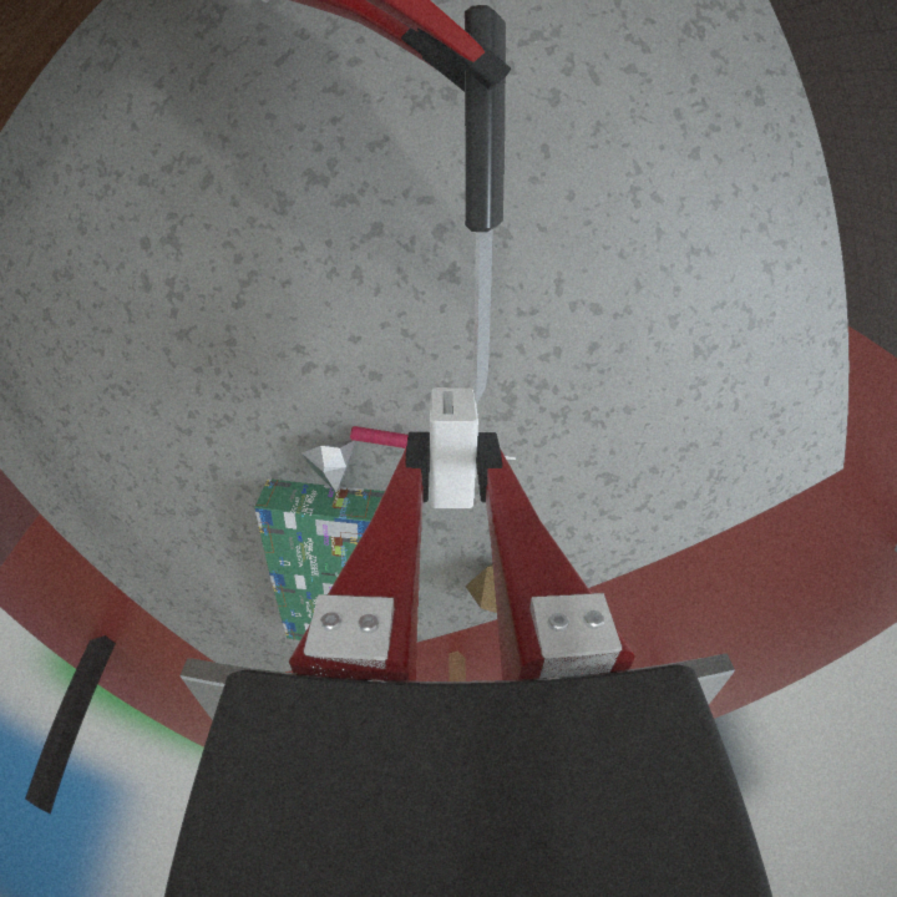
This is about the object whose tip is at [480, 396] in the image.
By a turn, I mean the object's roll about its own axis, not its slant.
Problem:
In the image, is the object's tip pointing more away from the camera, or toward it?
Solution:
away
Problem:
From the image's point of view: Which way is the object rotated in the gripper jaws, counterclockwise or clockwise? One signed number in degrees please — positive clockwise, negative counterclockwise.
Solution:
+20
